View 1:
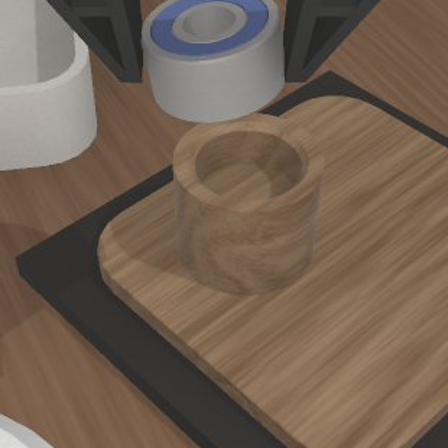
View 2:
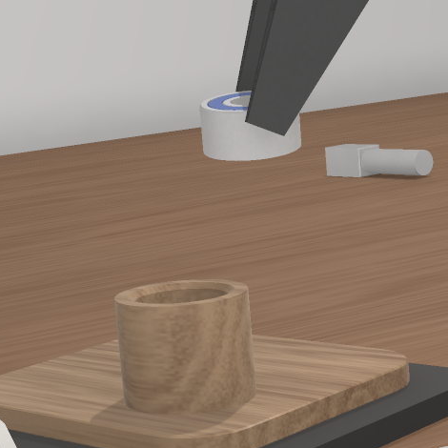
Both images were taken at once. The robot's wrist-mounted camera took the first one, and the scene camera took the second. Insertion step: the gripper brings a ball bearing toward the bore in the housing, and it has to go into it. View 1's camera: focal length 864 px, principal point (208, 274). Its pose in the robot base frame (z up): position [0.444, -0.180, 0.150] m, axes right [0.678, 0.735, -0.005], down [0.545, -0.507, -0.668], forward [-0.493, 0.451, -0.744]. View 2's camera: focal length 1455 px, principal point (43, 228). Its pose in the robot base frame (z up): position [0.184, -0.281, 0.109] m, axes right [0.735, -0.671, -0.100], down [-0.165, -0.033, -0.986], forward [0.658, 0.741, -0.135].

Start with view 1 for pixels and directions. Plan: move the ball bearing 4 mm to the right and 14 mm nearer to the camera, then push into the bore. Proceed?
Not yet. That move goes the wrong way. Swing the ball bearing's top 8.8 deg to the right, pivoting on its bottom. Shift the ball bearing 4 mm to the right and 14 mm further from the camera. Then guide it straight in.
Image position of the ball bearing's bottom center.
(219, 80)
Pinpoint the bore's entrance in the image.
(248, 159)
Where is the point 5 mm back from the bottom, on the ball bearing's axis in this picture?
(213, 46)
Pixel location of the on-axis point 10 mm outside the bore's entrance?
(250, 107)
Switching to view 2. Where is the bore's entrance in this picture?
(180, 292)
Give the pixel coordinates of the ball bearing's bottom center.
(252, 147)
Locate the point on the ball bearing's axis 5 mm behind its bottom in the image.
(250, 119)
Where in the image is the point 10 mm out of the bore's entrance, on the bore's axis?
(175, 237)
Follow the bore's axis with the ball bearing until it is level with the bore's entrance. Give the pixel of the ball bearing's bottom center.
(263, 289)
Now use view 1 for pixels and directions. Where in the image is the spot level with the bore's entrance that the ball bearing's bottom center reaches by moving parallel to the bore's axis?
(218, 222)
